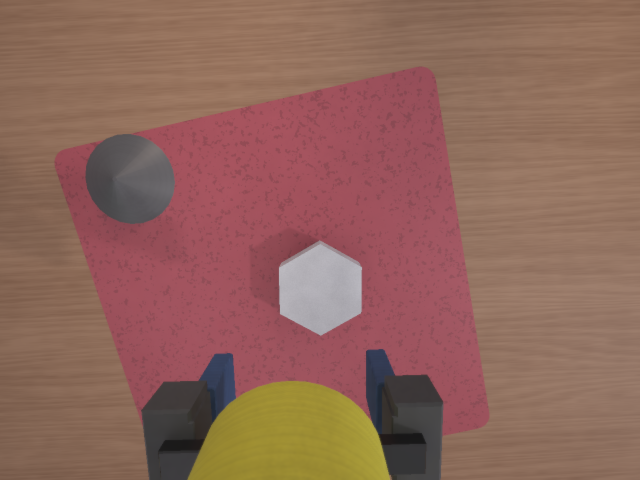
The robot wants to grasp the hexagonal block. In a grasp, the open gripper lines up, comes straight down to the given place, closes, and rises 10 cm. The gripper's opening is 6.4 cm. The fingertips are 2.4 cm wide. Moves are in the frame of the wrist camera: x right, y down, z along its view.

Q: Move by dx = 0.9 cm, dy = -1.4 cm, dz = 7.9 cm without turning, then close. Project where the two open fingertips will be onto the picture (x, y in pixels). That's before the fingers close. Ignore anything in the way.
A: (274, 313) and (362, 311)

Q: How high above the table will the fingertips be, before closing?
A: 0.7 cm

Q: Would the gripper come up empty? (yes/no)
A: no
